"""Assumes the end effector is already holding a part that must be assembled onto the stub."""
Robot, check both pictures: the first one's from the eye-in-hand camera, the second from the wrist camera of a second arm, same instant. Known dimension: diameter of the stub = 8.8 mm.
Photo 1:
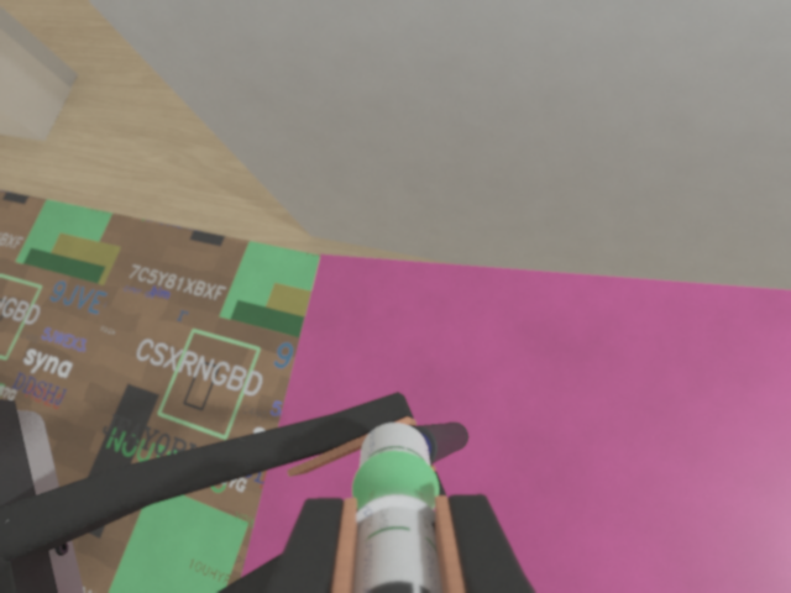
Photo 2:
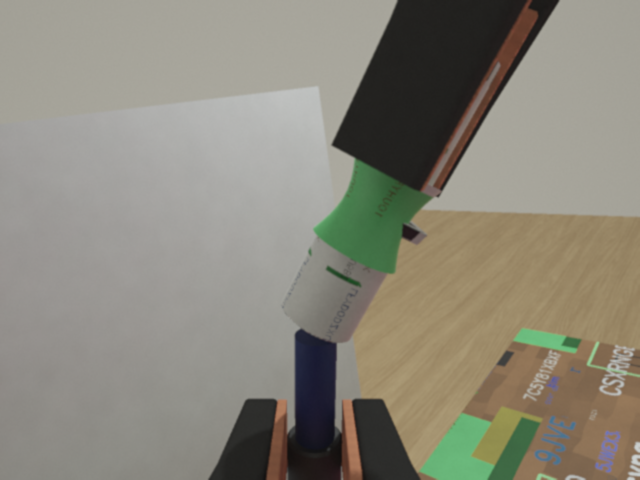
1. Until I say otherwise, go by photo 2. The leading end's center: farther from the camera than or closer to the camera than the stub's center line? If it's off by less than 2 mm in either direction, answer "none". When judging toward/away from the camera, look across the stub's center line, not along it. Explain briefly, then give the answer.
Photo 2: leading end at (315, 319), stub at (315, 335)
Photo 1: leading end at (394, 453), stub at (397, 452)
Let g be the gap along the axis, d the offset away from photo 2's camera, and s the offset to the right in photo 2
s ≈ 0.0 mm
In photo 2 it looks 3.1 mm out along the axis: 0.88 g + 0.47 d = 3.1
In photo 1 it looks 0.7 mm out along the axis: 0.22 g - 0.97 d - 0.12 s = 0.7
Solving: g = 3.5 mm, d = 0.1 mm
So: none
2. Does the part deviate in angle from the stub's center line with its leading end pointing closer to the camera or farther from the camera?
closer
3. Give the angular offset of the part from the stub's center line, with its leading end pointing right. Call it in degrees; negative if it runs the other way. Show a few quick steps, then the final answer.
Leading end at (315, 319)
30 mm back along its center line: (388, 187)
If it were straight, that would be at (317, 170)
The difference has a component of 71.7 px right
At about 5.4 px/mm, that's 71.7 / 5.4 = 13.3 mm
Its back end leans asin(13.3 / 30) = 26° that way, so its leading end points left
So: -26
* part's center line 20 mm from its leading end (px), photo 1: (395, 499)
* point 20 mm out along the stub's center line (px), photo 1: (377, 458)
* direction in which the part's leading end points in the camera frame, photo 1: [0.00, -0.21, 0.98]
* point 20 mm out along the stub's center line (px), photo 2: (316, 241)
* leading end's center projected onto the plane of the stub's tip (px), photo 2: (315, 335)
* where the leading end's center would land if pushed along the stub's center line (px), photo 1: (397, 452)
